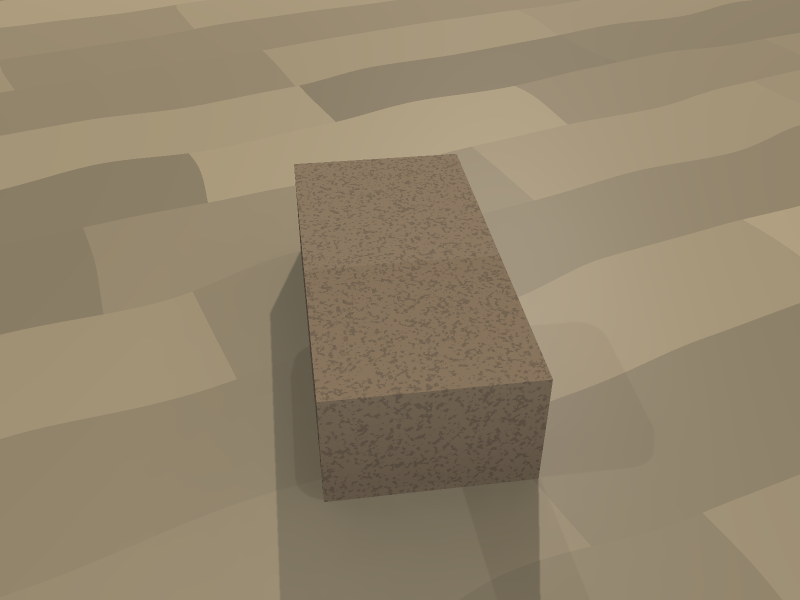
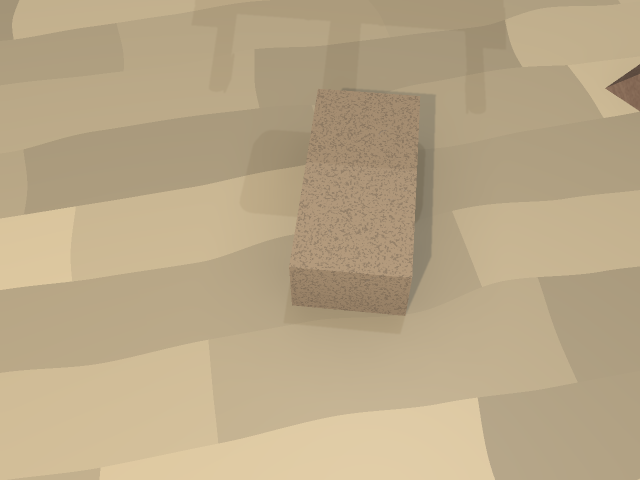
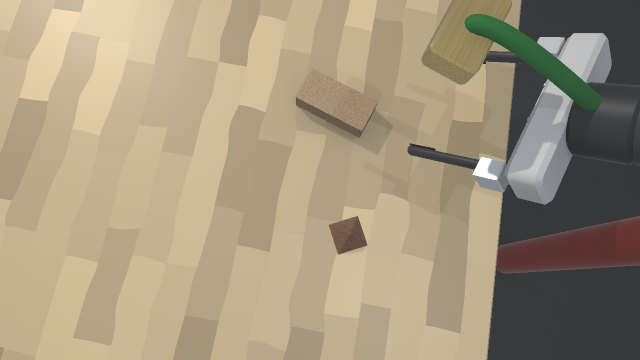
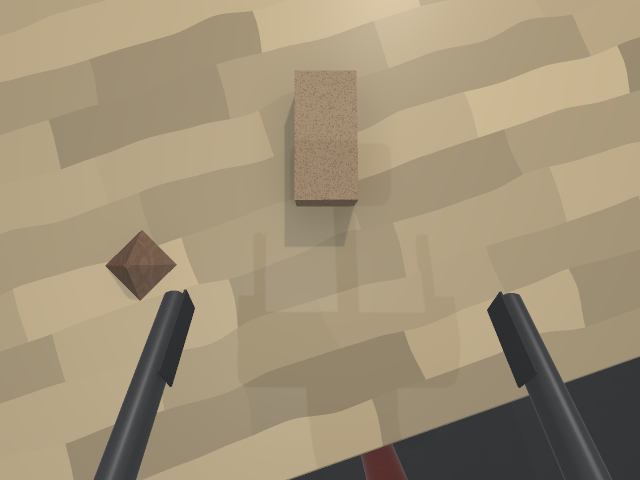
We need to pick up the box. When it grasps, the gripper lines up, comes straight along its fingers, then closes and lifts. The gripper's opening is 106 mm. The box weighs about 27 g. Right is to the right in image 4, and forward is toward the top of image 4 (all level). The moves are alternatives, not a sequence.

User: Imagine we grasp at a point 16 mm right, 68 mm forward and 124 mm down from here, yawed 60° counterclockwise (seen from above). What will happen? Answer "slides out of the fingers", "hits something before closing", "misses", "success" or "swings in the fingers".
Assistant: slides out of the fingers

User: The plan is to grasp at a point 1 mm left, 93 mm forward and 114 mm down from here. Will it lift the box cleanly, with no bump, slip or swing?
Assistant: Yes.

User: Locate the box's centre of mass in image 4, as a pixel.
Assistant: (325, 141)

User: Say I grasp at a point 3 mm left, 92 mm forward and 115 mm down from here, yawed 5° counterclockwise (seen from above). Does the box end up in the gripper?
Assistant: Yes

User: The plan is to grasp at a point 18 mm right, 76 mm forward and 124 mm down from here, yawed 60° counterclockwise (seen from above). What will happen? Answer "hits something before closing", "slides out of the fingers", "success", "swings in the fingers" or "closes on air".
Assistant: slides out of the fingers

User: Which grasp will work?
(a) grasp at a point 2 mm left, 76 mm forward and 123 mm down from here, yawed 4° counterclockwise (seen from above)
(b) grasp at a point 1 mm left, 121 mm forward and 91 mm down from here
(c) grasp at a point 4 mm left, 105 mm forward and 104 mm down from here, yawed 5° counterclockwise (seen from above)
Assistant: (a)
